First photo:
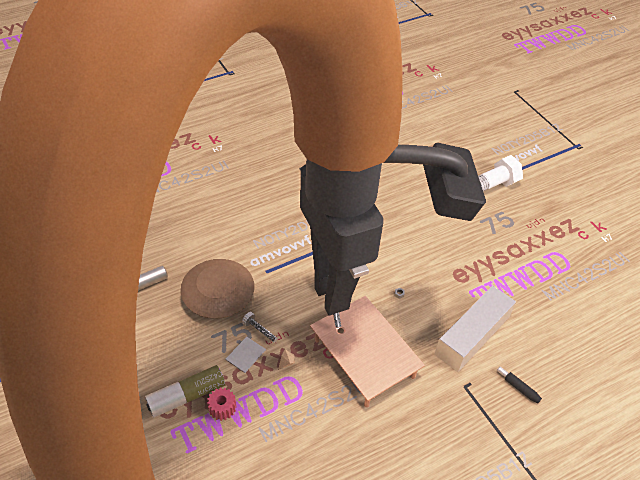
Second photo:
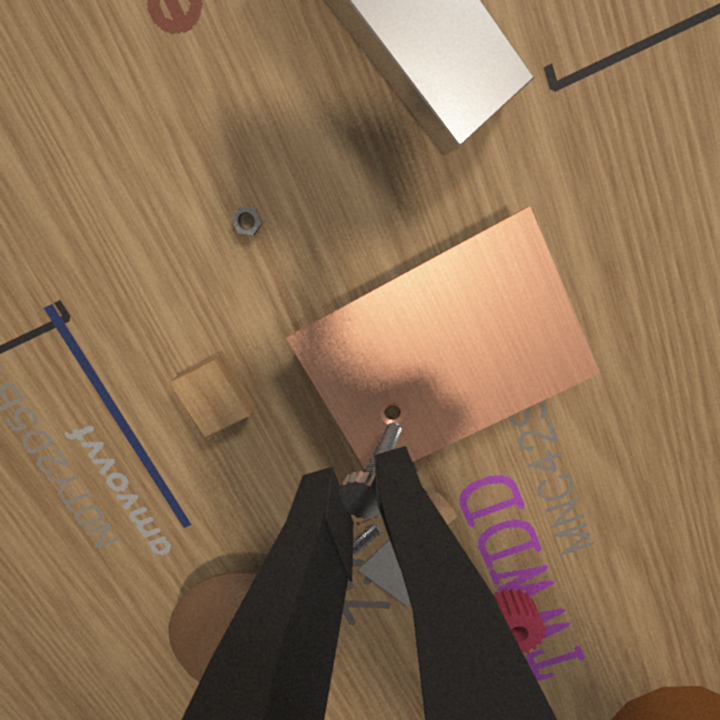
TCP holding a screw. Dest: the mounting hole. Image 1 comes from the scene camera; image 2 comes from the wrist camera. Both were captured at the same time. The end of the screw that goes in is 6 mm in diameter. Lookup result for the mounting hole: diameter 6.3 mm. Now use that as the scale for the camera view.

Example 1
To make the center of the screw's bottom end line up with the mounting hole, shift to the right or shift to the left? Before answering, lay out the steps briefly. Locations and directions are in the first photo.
Leading end at (338, 326), mounting hole at (340, 330)
Gap along the axis ≈ 7.6 mm
Pushed straight in, it lands at (337, 330)
Its miss has a component of 2.7 px to the left
Scale that way ≈ 1.04 px/mm
Offset = 2.7 / 1.04 = 2.6 mm
Answer: right
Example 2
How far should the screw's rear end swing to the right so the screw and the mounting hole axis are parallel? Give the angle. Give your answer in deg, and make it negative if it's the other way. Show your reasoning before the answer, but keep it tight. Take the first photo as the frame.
Leading end at (338, 326)
10 mm back along its center line: (336, 317)
If it were straight, that would be at (338, 320)
The difference has a component of 2.3 px to the left
At about 1.06 px/mm, that's 2.3 / 1.06 = 2.2 mm
Its rear end leans asin(2.2 / 10) = 13° that way, so its leading end points to the right
Answer: 13
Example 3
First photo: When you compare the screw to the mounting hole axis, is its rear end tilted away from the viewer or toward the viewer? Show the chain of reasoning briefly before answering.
Leading end at (338, 326)
10 mm back along its center line: (336, 317)
If it were straight, that would be at (338, 320)
The difference has a component of 2.4 px away from the viewer
At about 0.89 px/mm, that's 2.4 / 0.89 = 2.7 mm
Its rear end leans asin(2.7 / 10) = 16° that way, so its leading end points toward the viewer
Answer: away
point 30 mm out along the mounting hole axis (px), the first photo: (342, 312)
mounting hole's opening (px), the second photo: (392, 413)
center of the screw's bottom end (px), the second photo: (394, 428)
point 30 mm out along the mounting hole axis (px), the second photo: (398, 451)
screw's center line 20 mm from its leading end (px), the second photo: (378, 461)
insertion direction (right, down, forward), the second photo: [0.01, -0.30, 0.95]
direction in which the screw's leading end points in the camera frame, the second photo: [0.33, -0.43, 0.84]
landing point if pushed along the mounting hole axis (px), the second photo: (393, 420)
